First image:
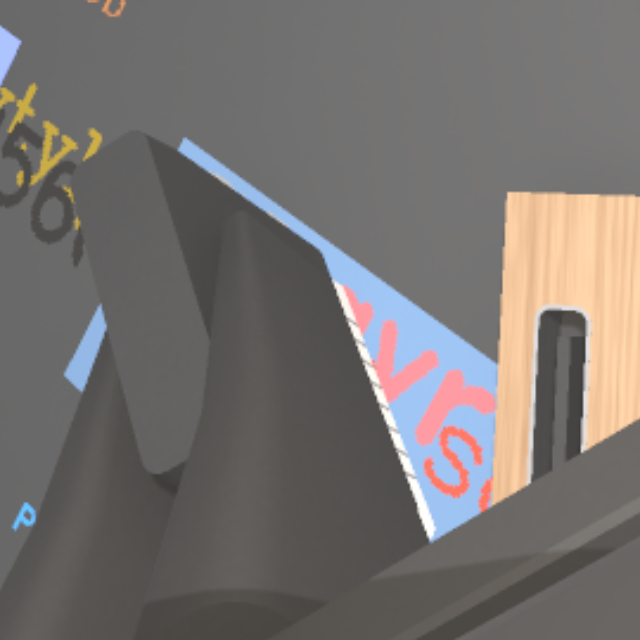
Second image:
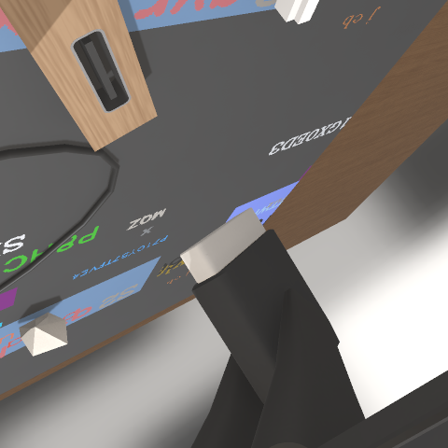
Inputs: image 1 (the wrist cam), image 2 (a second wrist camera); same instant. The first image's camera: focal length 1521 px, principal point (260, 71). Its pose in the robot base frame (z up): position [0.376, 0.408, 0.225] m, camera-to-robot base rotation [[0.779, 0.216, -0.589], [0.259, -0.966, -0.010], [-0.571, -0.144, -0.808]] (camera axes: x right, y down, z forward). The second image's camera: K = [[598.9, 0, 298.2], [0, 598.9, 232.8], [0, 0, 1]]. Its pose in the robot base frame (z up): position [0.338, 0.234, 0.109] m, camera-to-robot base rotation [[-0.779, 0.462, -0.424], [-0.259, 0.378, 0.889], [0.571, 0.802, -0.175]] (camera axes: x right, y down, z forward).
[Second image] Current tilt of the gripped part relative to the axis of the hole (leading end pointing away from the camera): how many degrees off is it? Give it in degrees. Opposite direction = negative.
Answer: -17
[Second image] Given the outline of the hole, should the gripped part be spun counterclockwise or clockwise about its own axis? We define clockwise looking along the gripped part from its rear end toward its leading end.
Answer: clockwise
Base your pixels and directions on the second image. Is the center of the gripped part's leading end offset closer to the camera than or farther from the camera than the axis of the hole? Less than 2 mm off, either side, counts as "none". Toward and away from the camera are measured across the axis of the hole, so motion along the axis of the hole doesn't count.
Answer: farther
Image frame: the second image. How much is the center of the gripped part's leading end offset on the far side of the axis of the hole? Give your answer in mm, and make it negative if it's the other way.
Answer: 5
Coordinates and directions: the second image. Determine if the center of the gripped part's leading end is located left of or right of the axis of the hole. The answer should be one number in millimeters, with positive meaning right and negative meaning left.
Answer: 2
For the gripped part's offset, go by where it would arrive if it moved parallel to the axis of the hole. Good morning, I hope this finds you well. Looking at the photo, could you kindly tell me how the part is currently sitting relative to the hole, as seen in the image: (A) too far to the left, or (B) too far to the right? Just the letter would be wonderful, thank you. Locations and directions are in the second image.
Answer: B
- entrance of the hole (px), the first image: (557, 434)
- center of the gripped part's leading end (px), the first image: (363, 413)
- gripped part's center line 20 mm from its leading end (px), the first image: (276, 364)
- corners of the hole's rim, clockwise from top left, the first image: (539, 308), (587, 311), (576, 565), (527, 556)
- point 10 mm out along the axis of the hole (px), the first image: (526, 437)
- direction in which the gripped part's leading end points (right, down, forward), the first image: [0.51, 0.43, 0.75]
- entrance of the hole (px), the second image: (103, 75)
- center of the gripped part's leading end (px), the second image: (218, 228)
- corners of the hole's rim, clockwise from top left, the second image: (71, 43), (99, 28), (129, 100), (107, 113)
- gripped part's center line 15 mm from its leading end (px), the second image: (250, 279)
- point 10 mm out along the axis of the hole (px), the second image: (124, 105)
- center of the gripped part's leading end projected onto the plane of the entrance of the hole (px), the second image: (116, 79)
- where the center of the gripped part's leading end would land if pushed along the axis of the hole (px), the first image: (542, 400)
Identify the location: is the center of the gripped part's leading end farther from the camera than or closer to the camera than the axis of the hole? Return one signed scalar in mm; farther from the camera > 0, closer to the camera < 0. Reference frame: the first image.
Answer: 2
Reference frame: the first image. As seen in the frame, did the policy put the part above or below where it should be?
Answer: Above
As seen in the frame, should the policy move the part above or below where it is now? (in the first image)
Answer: Below
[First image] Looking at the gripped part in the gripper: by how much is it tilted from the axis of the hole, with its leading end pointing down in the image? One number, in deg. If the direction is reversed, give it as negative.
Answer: 16
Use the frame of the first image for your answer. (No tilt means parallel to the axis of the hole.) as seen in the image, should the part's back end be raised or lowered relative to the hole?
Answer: it should be lowered.
